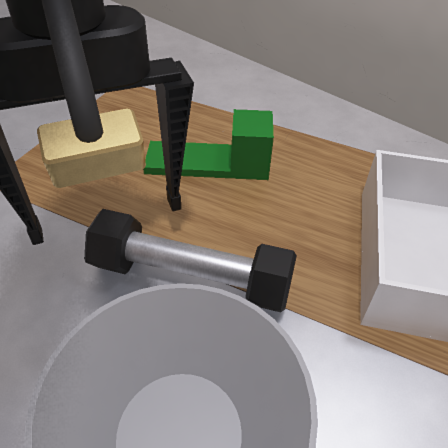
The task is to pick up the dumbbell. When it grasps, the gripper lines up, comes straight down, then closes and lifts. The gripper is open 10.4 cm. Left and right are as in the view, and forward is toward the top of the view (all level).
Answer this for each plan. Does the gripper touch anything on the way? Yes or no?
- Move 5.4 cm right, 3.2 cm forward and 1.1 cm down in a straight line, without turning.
Yes
